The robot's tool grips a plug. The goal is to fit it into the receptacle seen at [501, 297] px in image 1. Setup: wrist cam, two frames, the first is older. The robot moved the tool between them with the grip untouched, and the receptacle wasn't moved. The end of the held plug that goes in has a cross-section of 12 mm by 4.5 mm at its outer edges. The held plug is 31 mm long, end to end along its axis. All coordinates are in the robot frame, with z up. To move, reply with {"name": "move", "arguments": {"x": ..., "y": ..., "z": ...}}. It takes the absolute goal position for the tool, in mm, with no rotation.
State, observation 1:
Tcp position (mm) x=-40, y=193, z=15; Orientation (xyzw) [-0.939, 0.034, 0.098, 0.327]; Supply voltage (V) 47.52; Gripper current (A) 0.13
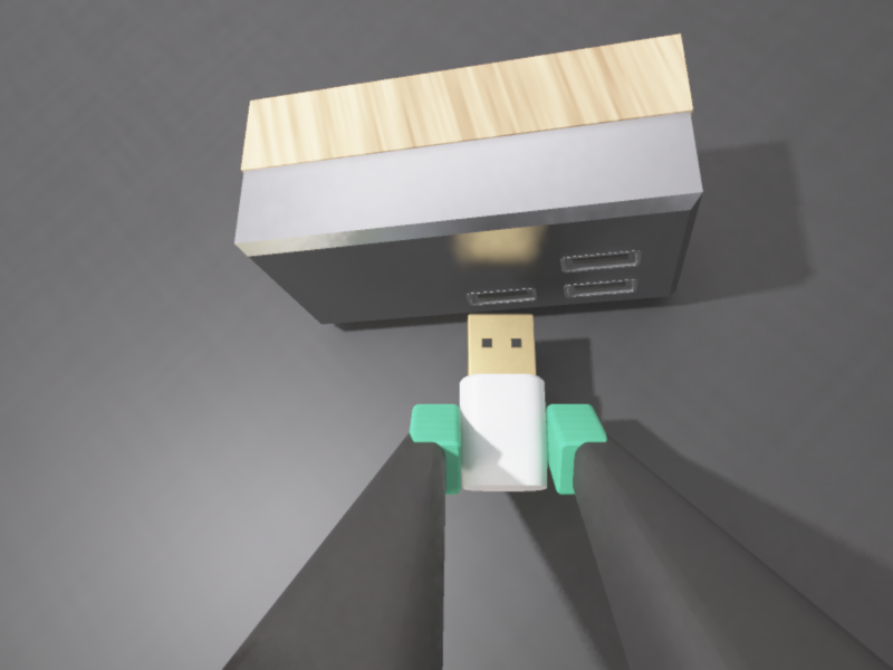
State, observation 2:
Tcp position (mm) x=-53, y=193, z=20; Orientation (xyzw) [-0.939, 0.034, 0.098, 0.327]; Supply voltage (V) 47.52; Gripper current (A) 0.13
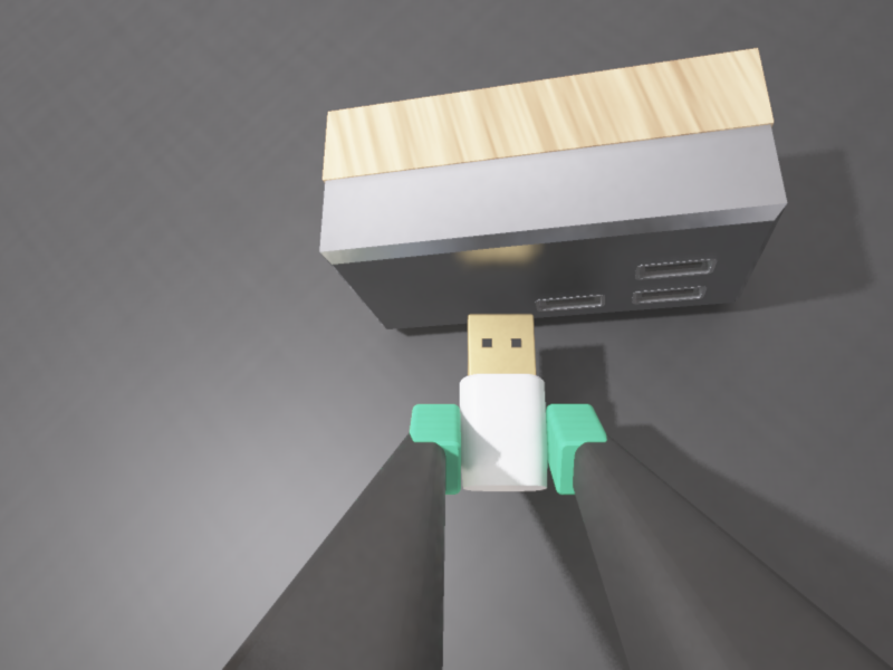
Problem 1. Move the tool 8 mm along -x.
{"name": "move", "arguments": {"x": -61, "y": 193, "z": 20}}
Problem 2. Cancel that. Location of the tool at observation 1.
x=-40, y=193, z=15
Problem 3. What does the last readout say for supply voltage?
47.52 V
